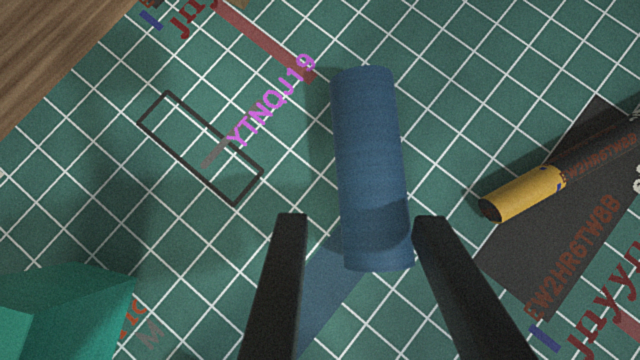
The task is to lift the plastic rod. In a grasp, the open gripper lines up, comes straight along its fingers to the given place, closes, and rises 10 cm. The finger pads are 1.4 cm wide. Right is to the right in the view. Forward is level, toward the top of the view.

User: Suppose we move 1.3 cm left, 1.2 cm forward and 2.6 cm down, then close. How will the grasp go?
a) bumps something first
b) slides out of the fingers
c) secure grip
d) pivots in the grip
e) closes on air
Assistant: a
